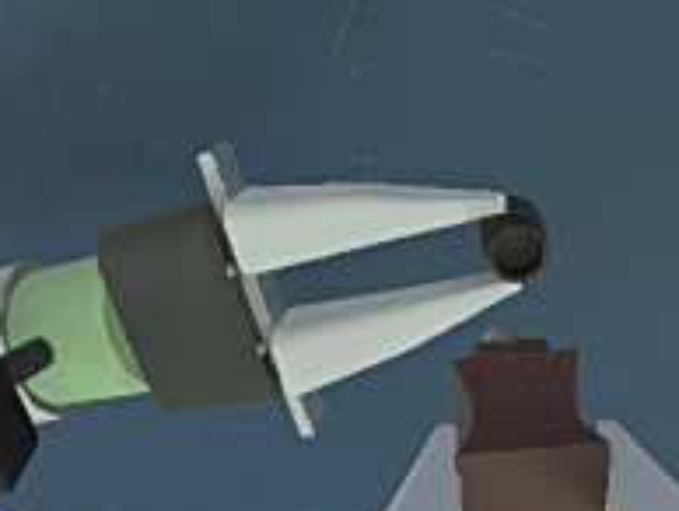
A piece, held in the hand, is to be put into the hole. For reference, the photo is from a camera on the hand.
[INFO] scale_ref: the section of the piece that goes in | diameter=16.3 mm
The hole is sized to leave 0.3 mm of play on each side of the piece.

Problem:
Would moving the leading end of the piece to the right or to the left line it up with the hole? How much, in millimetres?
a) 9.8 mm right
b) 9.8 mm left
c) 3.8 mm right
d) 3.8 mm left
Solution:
a

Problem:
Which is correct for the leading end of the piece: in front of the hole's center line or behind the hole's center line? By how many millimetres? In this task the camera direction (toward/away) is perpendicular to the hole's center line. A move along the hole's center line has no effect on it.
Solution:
7.6 mm behind

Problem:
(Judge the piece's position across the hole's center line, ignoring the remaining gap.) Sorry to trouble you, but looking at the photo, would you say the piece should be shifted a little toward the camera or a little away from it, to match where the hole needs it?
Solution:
toward

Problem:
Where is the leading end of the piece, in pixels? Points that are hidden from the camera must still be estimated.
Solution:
(507, 348)

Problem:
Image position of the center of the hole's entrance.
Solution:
(518, 255)

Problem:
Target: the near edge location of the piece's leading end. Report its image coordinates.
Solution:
(502, 325)

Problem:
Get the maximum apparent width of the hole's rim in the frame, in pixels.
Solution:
49

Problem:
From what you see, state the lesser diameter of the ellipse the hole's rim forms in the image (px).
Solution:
46

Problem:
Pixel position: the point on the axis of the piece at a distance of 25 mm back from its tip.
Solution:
(515, 391)

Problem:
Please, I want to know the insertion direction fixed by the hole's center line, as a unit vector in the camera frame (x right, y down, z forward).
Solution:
[-0.01, -0.28, 0.96]

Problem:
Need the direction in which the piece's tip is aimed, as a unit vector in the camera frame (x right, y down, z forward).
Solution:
[-0.01, -0.28, 0.96]

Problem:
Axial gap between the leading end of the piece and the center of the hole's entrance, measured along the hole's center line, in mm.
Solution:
Can't tell exactly from this far: about 49 to 77 mm. A closer look would help.

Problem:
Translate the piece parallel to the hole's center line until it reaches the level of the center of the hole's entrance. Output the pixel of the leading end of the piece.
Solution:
(495, 281)

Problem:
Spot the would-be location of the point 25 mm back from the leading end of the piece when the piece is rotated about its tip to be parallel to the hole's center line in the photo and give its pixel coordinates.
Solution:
(515, 391)

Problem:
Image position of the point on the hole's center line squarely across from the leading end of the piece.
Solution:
(536, 317)
